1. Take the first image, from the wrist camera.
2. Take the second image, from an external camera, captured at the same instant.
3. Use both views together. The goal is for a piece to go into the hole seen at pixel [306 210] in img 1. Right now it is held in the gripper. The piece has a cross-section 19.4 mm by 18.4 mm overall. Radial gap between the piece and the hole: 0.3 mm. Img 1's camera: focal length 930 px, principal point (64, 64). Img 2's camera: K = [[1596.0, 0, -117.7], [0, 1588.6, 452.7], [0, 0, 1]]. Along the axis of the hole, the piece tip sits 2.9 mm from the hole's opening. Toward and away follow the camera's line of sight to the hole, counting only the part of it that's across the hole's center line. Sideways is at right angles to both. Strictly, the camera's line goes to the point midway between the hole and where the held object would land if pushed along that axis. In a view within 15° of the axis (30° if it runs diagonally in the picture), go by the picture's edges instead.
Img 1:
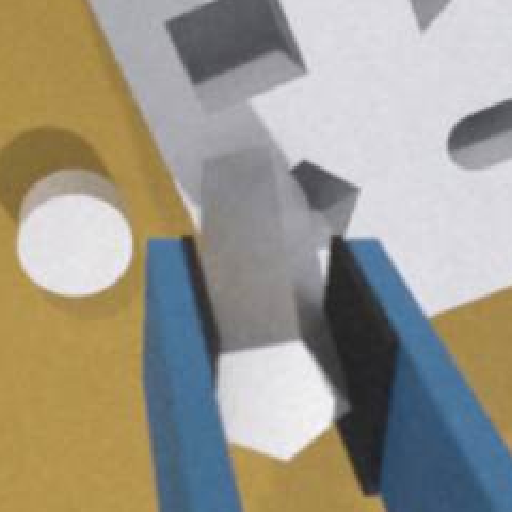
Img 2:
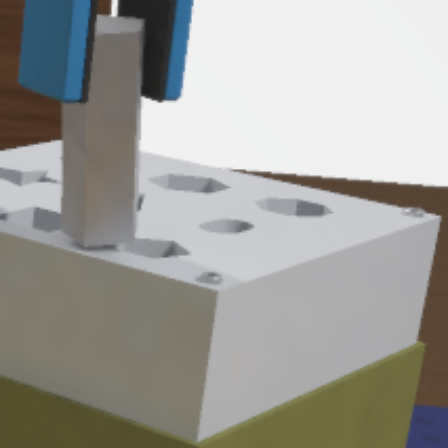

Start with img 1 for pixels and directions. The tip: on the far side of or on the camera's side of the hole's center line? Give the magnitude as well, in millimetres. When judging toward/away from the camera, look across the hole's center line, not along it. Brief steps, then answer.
Img 1: tip at (248, 191), hole at (306, 210)
Img 2: tip at (101, 233), hole at (151, 247)
Let g be the gap along the axis, d the offset away from img 1's camera, and s the offset to the right in img 1
s ≈ -8.1 mm
In img 1 it looks -7.1 mm out along the axis: 0.53 g + 0.85 d + 0.04 s = -7.1
In img 2 it looks 2.3 mm out along the axis: 0.97 g - 0.13 d + 0.21 s = 2.3
Solving: g = 2.8 mm, d = -9.7 mm
=> 9.7 mm to the camera's side

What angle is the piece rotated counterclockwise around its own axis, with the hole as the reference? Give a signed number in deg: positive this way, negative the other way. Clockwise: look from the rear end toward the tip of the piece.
-25

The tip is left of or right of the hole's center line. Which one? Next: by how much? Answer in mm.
8.1 mm left

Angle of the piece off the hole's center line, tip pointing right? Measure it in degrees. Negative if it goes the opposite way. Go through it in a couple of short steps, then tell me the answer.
Tip at (248, 191)
50 mm back along its center line: (267, 390)
If it were straight, that would be at (321, 374)
The difference has a component of 56.1 px left
At about 7.83 px/mm, that's 56.1 / 7.83 = 7.2 mm
Its rear end leans asin(7.2 / 50) = 8° that way, so its tip points right
=> +8
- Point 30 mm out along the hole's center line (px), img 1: (354, 305)
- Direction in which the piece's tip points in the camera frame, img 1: [0.13, -0.39, 0.91]
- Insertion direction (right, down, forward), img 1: [0.00, -0.34, 0.94]
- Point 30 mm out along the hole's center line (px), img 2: (166, 128)
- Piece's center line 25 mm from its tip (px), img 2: (104, 136)
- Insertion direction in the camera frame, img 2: [-0.06, 0.92, 0.38]
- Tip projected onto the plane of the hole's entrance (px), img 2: (100, 244)
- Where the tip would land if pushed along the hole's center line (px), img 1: (245, 184)

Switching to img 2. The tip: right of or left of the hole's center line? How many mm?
12.6 mm left

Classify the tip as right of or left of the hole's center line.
Left

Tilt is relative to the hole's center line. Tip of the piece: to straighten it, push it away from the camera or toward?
Toward

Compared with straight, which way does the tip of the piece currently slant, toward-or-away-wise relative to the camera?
Away from the camera
